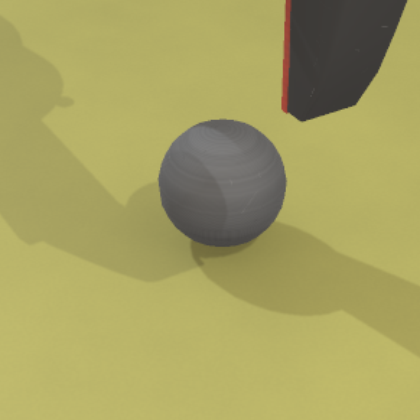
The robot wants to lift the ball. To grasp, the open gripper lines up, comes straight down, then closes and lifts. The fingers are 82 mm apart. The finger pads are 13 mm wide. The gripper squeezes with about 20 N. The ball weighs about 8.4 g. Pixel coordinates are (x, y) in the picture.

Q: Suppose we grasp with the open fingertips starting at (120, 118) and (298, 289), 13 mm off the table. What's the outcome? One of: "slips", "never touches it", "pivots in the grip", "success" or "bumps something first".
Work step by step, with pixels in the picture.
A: Way in: clear.
The fingers overlap it by 17 mm from their tips.
Width at the pads: 29 mm
Once gripped, the pads press on it head-on.
Weight: about 8.4 g
Center of mass: (222, 183), 6 mm horizontally from the middle of where it's gripped
The pads can hold that.
Answer: success
